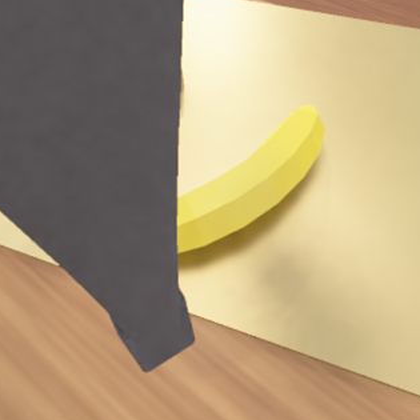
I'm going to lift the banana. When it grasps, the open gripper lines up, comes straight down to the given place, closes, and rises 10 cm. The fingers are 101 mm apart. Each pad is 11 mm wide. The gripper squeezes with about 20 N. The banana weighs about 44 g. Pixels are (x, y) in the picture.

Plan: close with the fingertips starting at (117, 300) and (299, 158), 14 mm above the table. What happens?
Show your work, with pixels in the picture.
Way in: a finger hits the banana at (301, 143).
Answer: A finger hits the banana on the way in.
